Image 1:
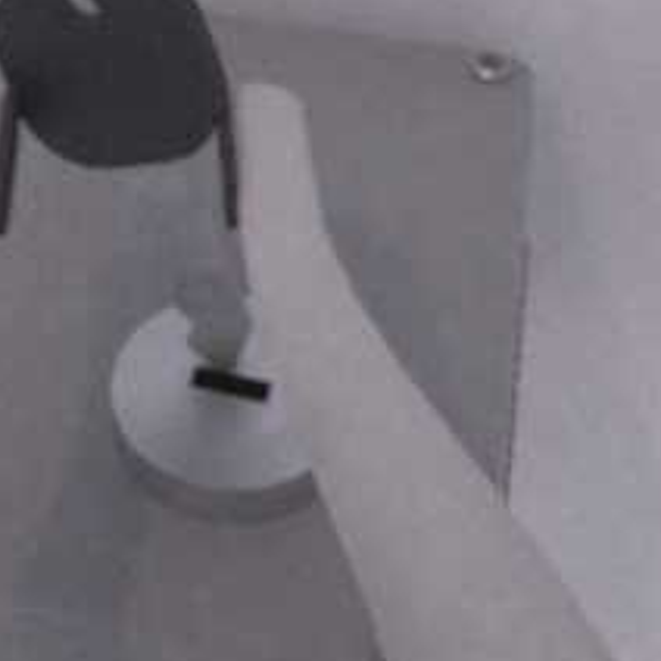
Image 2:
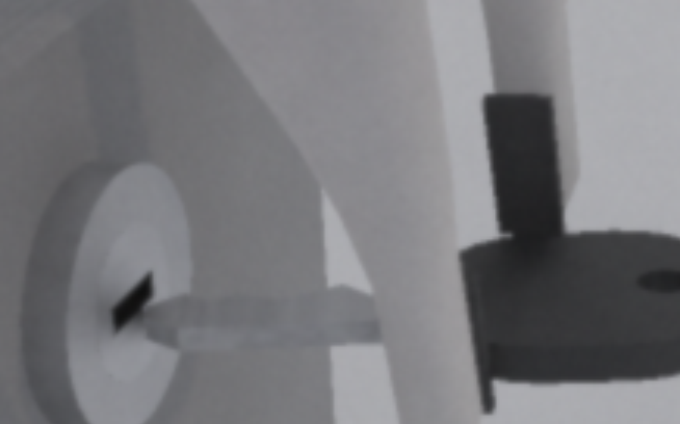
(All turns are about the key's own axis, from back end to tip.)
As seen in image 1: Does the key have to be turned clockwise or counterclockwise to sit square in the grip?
Counterclockwise
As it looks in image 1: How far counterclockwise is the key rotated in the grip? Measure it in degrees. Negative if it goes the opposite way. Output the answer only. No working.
-21
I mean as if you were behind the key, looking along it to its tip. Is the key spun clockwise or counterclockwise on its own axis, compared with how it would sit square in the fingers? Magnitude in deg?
Clockwise, 21 degrees
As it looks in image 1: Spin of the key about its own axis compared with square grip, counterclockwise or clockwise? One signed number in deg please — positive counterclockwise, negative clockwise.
-21
